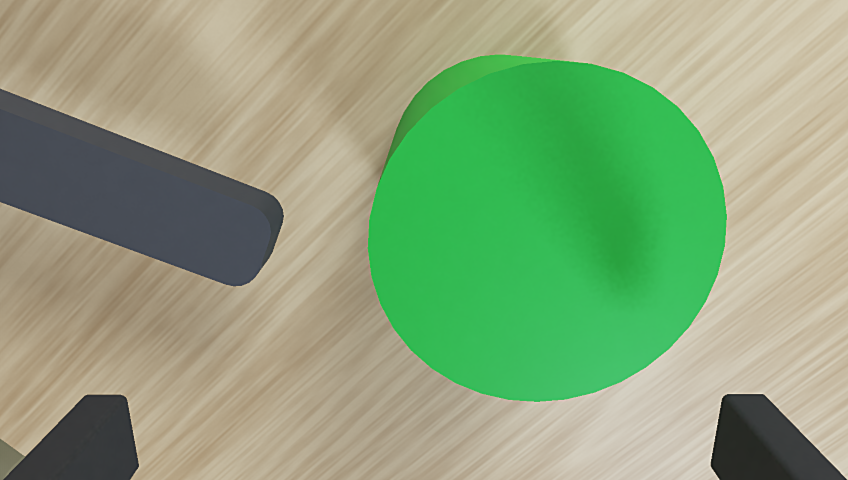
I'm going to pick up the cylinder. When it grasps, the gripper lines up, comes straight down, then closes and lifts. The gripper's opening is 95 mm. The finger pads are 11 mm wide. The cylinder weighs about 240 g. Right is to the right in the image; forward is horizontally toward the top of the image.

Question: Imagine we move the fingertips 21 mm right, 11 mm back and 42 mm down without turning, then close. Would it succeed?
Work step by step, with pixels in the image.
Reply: Open fingertips: (313, 363) and (715, 363)
Their height above the table: 59 mm
Way in: clear.
The fingers overlap it by 21 mm from their tips.
They meet a corner or a slope.
That's too steep for friction to hold.
Answer: No.

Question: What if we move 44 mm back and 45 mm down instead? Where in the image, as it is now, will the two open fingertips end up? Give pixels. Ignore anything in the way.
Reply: (240, 471) and (608, 471)

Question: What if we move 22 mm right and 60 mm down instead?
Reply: (324, 289) and (690, 288)

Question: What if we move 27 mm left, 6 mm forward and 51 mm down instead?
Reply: (116, 279) and (509, 279)
